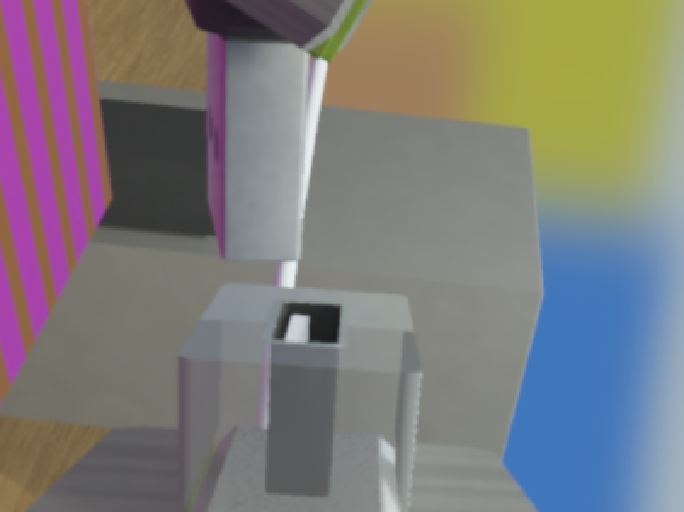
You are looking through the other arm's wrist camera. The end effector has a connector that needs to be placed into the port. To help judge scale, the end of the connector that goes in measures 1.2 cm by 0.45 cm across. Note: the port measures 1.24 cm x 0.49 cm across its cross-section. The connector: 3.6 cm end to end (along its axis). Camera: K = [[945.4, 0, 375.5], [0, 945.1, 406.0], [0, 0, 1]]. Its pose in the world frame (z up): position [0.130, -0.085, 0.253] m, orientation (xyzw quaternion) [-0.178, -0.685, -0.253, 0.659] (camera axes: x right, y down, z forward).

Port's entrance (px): (308, 321)
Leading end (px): (250, 228)
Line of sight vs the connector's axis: 72 degrees
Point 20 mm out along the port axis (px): (322, 46)
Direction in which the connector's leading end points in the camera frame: [-0.08, 0.87, 0.48]
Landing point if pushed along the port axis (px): (246, 365)
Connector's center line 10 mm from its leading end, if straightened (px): (255, 57)
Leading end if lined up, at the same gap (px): (314, 206)
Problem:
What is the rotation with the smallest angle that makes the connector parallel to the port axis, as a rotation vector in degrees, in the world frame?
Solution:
[1, 0, -9]
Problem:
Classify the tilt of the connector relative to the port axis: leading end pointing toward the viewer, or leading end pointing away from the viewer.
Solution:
Away
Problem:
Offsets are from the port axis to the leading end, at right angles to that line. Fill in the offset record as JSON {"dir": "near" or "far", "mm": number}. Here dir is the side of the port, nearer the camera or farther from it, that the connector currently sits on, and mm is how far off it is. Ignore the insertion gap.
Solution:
{"dir": "near", "mm": 12.3}
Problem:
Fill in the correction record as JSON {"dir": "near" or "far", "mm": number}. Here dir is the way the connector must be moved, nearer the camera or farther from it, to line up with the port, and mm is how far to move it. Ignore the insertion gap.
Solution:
{"dir": "far", "mm": 12.3}
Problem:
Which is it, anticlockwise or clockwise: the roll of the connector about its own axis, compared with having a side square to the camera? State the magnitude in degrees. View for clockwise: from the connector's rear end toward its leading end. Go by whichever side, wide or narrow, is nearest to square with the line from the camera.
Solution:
6 degrees anticlockwise
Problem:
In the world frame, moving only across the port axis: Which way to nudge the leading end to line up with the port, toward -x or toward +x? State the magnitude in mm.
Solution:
12.3 mm -x
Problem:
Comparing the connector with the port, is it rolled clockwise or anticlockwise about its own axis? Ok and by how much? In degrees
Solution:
13 degrees anticlockwise
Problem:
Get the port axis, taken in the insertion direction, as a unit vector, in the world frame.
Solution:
[0.28, 0.96, 0.03]
